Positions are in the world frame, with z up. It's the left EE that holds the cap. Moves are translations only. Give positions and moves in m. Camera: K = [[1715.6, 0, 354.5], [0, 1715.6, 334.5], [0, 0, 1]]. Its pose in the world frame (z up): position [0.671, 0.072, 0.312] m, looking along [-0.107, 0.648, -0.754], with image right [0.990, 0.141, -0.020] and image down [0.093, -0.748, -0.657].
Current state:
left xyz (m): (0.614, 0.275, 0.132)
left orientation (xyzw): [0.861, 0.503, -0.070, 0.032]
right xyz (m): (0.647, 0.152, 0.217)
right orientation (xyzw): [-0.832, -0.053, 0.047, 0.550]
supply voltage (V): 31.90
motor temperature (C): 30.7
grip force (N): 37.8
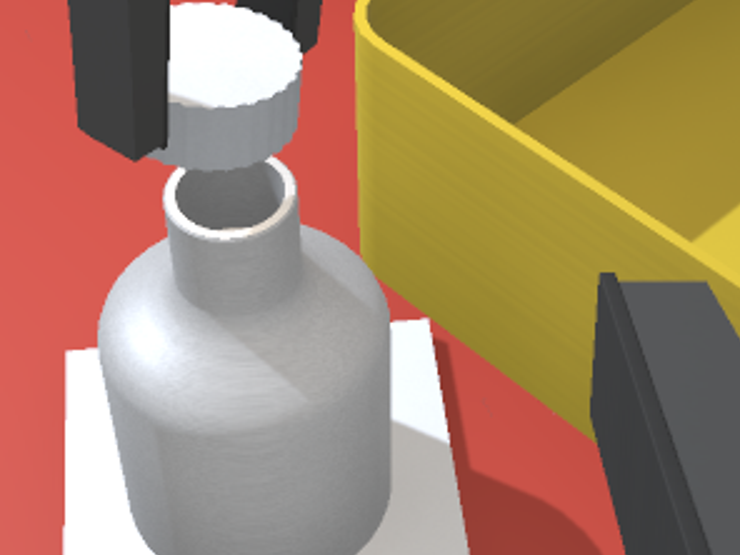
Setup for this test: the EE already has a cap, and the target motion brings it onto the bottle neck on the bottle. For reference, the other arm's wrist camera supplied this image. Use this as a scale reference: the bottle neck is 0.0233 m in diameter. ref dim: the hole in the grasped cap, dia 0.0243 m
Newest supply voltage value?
31.90 V
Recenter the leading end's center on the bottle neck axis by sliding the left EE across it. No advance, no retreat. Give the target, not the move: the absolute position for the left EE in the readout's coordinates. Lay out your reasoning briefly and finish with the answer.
Now at (0.614, 0.275, 0.132)
Move by (0.001, 0.005, 0.000)
x: 0.614 + 0.001 = 0.615
y: 0.275 + 0.005 = 0.280
z: 0.132 + 0.000 = 0.132
=> (0.615, 0.280, 0.132)
